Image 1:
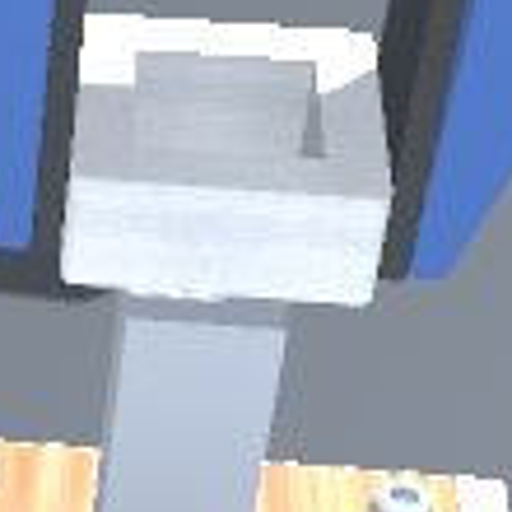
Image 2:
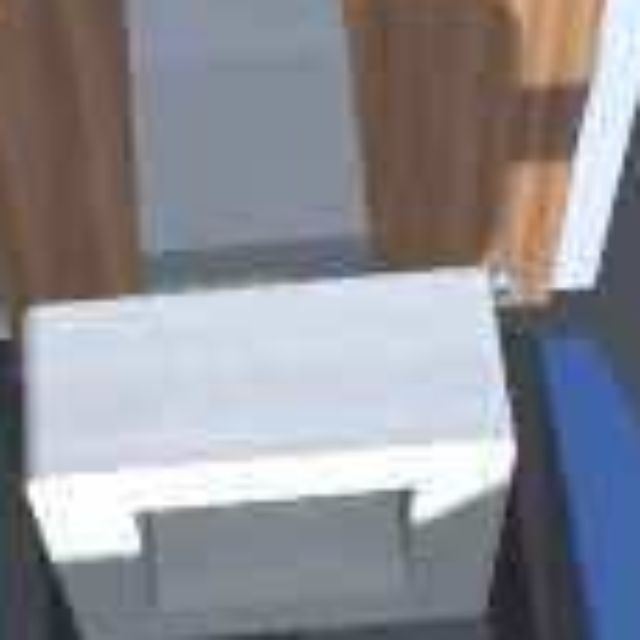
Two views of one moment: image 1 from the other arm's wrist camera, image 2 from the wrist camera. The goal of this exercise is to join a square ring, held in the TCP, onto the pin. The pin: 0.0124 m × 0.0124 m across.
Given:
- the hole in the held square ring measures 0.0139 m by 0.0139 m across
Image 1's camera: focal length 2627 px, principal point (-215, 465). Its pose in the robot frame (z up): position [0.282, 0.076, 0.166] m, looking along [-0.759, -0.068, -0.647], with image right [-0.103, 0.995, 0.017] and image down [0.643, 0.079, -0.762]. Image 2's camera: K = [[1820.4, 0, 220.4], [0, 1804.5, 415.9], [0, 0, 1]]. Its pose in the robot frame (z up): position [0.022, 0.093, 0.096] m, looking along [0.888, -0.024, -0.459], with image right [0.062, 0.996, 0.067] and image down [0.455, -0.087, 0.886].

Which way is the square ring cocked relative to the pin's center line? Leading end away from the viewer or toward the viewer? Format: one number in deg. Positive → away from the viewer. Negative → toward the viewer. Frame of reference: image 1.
0
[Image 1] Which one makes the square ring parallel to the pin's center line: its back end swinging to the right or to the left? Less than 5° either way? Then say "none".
none
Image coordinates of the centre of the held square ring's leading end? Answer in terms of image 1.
(211, 208)
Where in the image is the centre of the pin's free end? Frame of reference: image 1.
(205, 277)
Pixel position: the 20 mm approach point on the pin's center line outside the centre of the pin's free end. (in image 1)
(237, 60)
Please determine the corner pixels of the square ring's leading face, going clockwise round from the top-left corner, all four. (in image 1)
(65, 117), (353, 137), (372, 308), (58, 285)
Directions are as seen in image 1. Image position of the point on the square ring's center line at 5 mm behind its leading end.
(219, 154)
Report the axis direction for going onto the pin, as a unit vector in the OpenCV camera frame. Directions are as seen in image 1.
[-0.02, 0.76, 0.65]
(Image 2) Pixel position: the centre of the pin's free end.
(259, 302)
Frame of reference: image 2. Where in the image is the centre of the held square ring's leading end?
(263, 391)
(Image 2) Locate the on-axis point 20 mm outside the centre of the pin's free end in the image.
(289, 630)
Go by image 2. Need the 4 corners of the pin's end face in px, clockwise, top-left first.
(140, 253), (369, 233), (367, 345), (161, 363)
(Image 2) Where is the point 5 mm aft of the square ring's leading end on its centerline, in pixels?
(270, 473)
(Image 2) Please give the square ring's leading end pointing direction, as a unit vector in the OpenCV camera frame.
[-0.07, -0.89, 0.46]
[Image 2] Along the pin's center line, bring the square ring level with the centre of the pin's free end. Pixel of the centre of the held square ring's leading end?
(254, 296)
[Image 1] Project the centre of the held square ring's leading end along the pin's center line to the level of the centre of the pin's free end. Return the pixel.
(202, 272)
